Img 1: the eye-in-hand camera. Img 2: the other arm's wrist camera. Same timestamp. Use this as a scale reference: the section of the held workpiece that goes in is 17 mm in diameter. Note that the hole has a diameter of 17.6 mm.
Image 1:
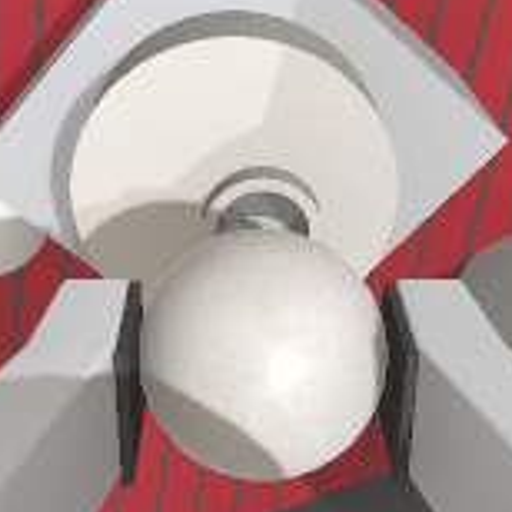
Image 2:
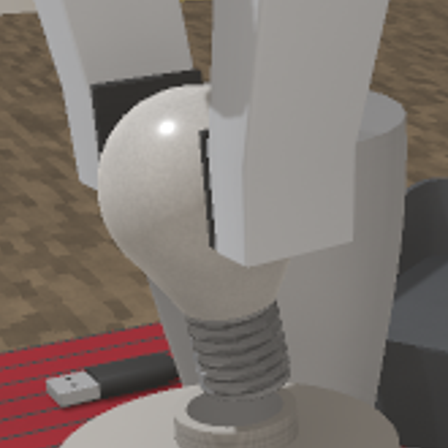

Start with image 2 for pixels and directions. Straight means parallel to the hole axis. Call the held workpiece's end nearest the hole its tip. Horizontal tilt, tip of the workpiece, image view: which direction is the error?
Right

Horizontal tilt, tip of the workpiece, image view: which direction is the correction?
Left

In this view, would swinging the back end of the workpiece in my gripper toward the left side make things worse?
Yes

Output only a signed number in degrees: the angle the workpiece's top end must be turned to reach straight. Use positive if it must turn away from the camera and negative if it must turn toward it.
3.2

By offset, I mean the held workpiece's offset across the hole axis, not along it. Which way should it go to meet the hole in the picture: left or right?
Left

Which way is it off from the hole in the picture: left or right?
Right

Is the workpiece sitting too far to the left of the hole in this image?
No
